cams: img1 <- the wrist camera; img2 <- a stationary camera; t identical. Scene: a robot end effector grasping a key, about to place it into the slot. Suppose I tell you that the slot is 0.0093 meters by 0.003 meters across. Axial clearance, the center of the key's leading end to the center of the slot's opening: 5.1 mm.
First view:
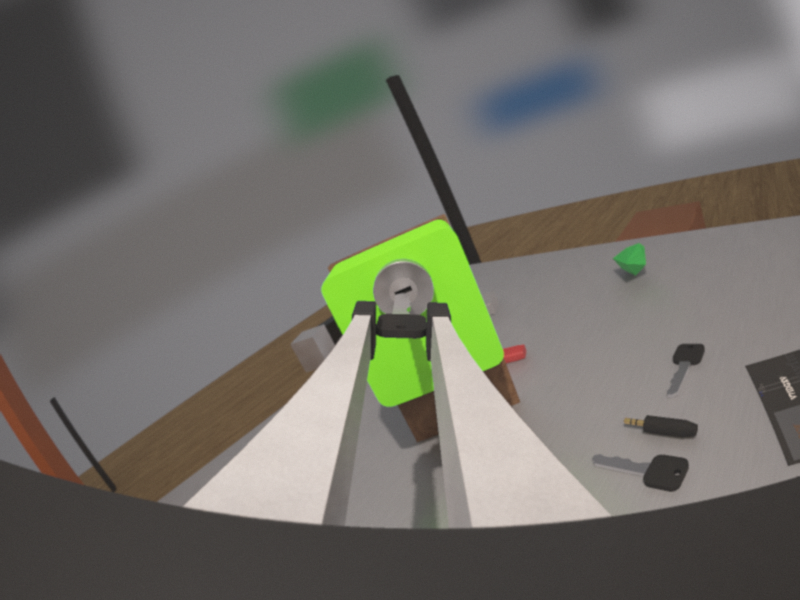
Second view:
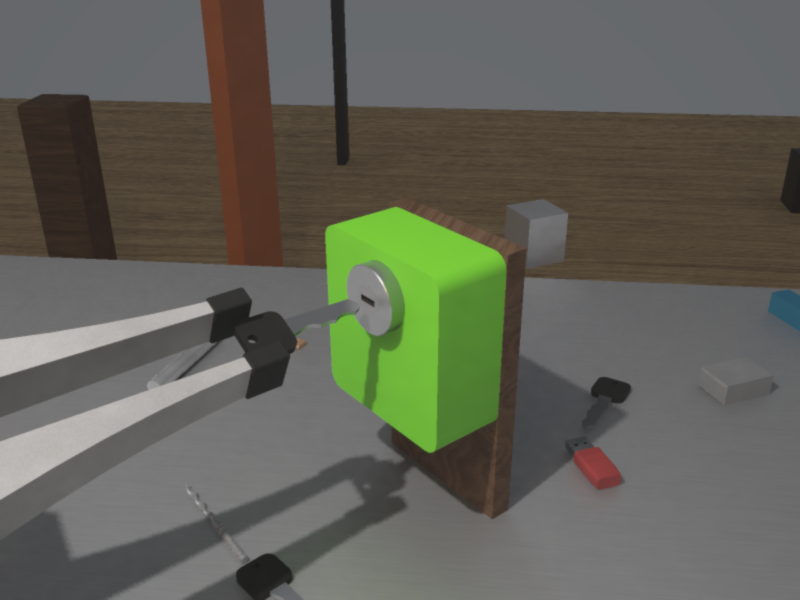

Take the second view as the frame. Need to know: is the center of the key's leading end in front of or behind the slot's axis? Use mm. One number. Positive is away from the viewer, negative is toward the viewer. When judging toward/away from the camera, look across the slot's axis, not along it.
0.5
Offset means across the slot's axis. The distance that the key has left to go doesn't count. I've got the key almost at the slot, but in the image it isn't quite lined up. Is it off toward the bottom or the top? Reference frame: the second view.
bottom
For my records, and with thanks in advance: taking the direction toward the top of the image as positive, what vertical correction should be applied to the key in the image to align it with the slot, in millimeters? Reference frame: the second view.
+0.8 mm
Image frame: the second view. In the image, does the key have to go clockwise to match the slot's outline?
No.
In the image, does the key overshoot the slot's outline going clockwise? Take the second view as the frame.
Yes.
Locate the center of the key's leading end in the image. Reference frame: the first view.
(404, 295)
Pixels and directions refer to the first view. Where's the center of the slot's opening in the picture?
(403, 291)
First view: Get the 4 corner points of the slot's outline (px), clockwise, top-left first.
(393, 292), (410, 285), (412, 290), (396, 297)
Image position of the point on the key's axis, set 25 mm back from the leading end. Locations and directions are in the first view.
(402, 311)
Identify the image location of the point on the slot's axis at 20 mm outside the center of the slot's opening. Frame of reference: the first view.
(403, 302)
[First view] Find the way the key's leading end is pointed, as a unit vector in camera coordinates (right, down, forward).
[0.03, -0.29, 0.96]
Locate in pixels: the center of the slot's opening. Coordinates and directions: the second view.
(367, 300)
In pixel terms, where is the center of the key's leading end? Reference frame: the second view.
(358, 306)
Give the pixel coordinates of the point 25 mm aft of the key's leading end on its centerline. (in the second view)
(306, 323)
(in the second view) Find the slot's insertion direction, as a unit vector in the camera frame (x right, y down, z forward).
[0.78, -0.29, 0.55]
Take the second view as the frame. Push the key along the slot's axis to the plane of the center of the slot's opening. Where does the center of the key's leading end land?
(367, 302)
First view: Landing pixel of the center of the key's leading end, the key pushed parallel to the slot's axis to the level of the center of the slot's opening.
(404, 293)
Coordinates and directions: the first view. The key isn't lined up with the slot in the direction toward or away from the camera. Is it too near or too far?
Too far
